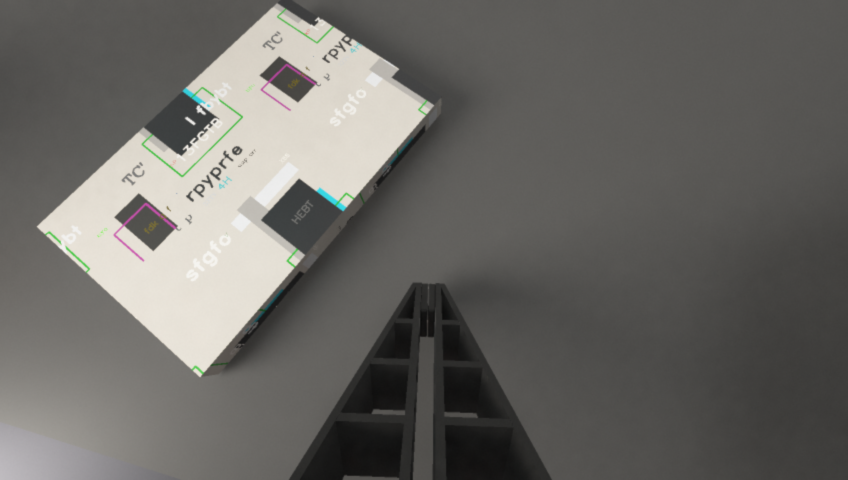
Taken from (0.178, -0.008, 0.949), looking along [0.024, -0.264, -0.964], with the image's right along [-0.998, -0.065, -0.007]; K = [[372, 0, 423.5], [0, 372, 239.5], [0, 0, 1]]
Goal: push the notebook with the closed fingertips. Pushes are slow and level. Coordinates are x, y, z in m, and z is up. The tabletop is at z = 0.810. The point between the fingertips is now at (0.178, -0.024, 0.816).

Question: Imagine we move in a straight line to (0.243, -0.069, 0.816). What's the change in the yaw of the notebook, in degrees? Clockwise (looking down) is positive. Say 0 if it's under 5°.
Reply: 0
